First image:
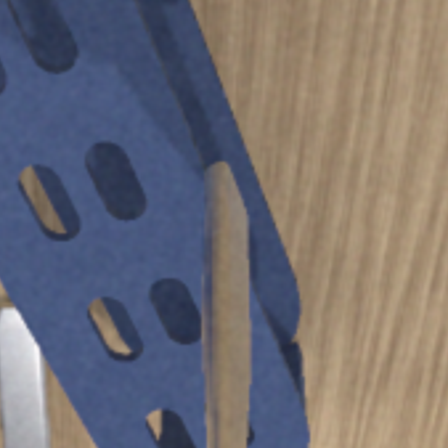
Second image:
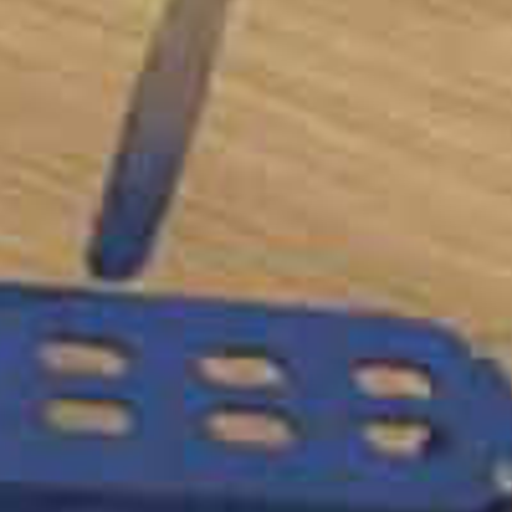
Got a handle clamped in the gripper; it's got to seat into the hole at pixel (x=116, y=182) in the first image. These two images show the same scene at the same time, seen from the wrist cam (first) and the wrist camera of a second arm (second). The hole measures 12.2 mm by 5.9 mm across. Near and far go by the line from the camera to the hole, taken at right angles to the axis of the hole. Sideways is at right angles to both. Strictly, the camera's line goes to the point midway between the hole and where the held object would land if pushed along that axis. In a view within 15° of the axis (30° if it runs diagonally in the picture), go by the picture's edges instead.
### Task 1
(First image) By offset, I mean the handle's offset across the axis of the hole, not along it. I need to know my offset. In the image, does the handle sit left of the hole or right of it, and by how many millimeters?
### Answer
Right of it, 14.7 mm
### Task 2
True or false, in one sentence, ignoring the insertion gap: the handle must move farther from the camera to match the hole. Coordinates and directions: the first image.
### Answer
True, it must move farther from the camera.
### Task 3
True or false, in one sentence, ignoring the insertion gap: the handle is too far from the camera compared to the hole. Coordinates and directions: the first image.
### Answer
False, it is not too far from the camera.
